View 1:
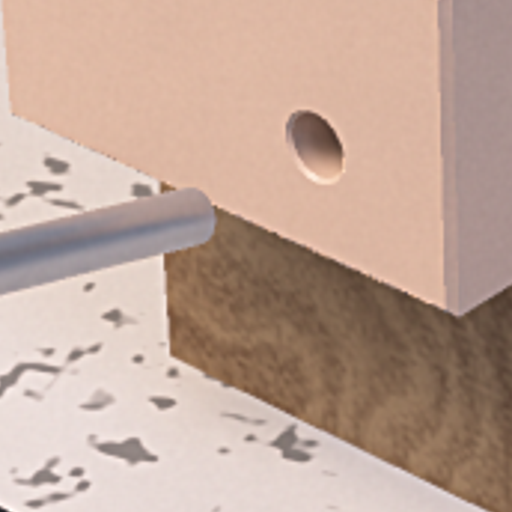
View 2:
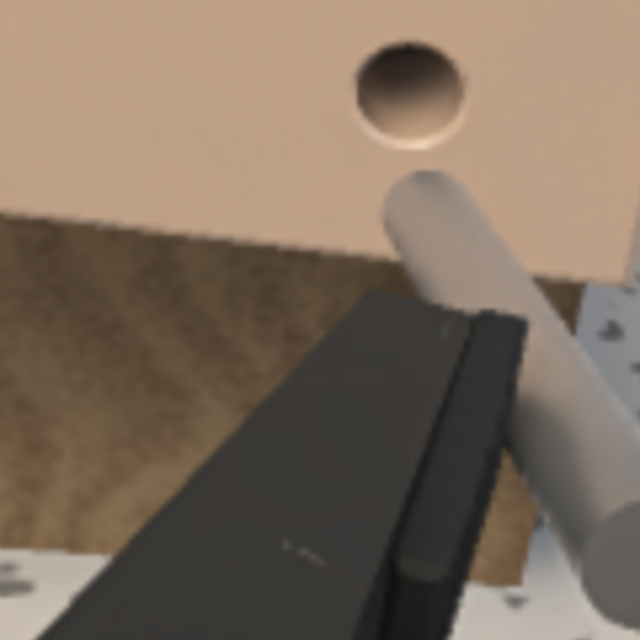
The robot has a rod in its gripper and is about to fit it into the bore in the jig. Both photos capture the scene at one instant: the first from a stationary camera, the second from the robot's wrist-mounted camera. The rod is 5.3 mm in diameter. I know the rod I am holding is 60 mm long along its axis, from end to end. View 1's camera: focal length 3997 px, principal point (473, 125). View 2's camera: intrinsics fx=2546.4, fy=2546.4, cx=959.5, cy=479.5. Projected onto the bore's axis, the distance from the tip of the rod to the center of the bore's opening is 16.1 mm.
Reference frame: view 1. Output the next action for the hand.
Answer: Tilt the rod's tail end 10° toward the bottom of the picture and 11° to the far side, pivoting on its leading end. Then guide it straight in.
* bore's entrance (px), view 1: (314, 147)
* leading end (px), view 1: (193, 215)
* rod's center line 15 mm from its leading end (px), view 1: (79, 244)
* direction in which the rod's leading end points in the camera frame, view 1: [0.61, -0.15, 0.77]
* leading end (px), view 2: (428, 214)
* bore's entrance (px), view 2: (410, 95)
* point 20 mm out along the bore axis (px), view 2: (432, 244)
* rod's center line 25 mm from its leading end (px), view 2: (498, 325)
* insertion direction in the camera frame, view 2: [-0.24, -0.55, 0.80]
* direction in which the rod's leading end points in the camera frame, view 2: [-0.33, -0.31, 0.89]
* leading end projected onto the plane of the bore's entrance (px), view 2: (410, 96)
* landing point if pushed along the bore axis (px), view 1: (314, 147)
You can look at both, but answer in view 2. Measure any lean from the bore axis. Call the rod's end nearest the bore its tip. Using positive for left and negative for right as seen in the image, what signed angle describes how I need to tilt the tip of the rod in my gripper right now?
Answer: -6°
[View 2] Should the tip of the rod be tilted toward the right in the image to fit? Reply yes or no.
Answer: yes
